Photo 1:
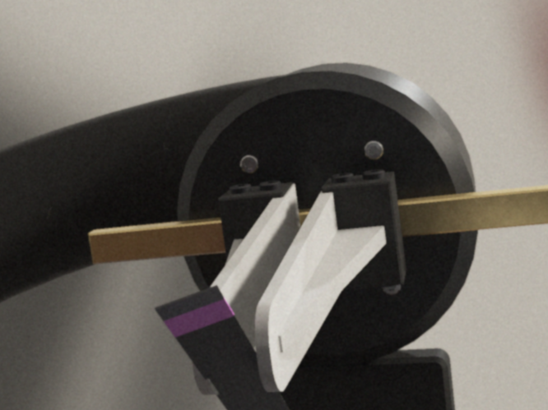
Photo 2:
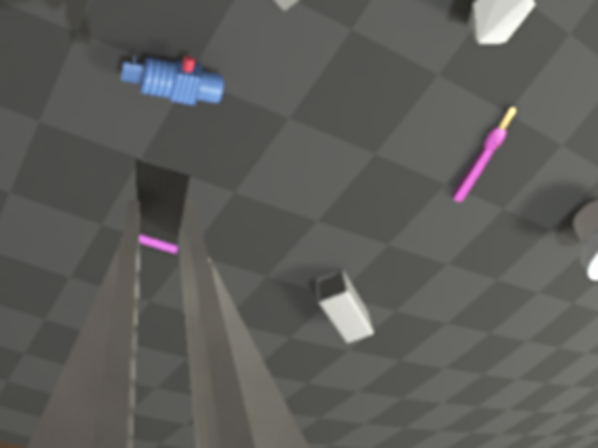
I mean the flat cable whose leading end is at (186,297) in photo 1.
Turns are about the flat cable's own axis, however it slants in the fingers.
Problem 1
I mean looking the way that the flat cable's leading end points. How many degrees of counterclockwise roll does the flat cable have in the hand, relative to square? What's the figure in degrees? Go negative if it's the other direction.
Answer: -17
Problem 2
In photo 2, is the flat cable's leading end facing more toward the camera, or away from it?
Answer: Away
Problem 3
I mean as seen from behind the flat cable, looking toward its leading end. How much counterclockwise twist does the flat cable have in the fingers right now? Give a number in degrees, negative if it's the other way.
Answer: -17
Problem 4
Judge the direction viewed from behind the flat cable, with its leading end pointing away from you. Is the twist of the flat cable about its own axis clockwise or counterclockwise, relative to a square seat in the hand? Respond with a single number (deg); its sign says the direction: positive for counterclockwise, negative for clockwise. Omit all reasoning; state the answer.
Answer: -17
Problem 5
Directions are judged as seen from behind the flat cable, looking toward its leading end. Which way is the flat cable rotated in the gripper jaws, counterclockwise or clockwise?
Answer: Clockwise
